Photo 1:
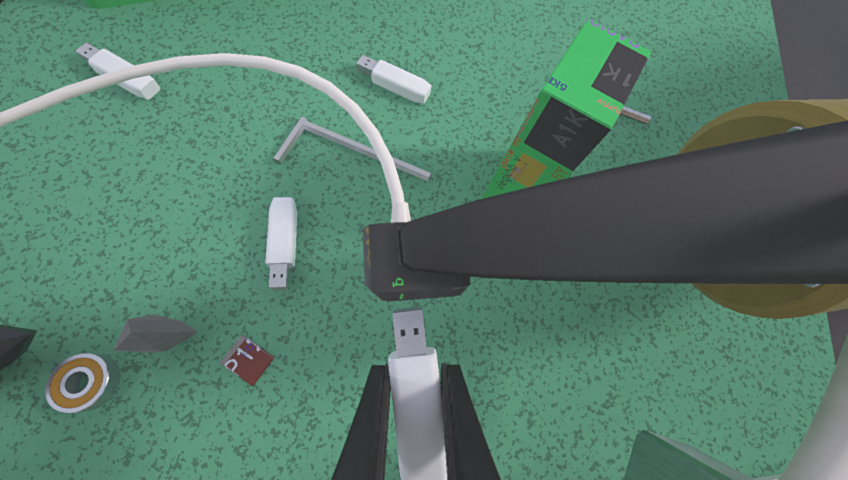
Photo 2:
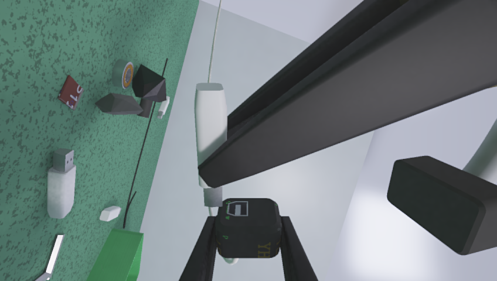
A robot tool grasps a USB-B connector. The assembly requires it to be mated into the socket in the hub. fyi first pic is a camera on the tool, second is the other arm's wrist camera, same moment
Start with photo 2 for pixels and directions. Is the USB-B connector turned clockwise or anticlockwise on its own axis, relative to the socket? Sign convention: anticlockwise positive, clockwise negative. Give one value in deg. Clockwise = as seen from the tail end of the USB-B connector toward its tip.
12

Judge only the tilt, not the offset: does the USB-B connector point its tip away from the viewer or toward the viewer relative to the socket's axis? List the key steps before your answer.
Tip at (212, 201)
30 mm back along its center line: (211, 137)
If it were straight, that would be at (207, 135)
The difference has a component of 1.8 px toward the viewer
At about 1.06 px/mm, that's 1.8 / 1.06 = 1.7 mm
Its tail end leans asin(1.7 / 30) = 3° that way, so its tip points away from the viewer
Answer: Away

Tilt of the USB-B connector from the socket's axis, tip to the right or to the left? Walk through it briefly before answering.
Tip at (212, 201)
30 mm back along its center line: (211, 137)
If it were straight, that would be at (207, 135)
The difference has a component of 3.6 px to the right
At about 2.77 px/mm, that's 3.6 / 2.77 = 1.3 mm
Its tail end leans asin(1.3 / 30) = 2° that way, so its tip points to the left
Answer: Left

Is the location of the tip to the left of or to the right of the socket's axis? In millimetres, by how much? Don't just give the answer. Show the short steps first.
Tip at (212, 201), socket at (237, 208)
Gap along the axis ≈ 6.0 mm
Pushed straight in, it lands at (213, 212)
Its miss has a component of 24.2 px to the left
Scale that way ≈ 2.3 px/mm
Offset = 24.2 / 2.3 = 10.5 mm
Answer: 10.5 mm left

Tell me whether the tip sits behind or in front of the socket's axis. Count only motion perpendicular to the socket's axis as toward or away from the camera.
In front

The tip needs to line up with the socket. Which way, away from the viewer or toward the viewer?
Away
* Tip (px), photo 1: (407, 309)
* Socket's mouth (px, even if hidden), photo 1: (404, 291)
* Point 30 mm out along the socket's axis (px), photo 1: (410, 413)
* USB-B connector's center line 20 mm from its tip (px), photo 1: (415, 382)
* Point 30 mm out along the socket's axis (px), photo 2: (236, 147)
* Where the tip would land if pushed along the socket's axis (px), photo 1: (406, 287)

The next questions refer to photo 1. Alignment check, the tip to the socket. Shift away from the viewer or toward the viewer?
Toward
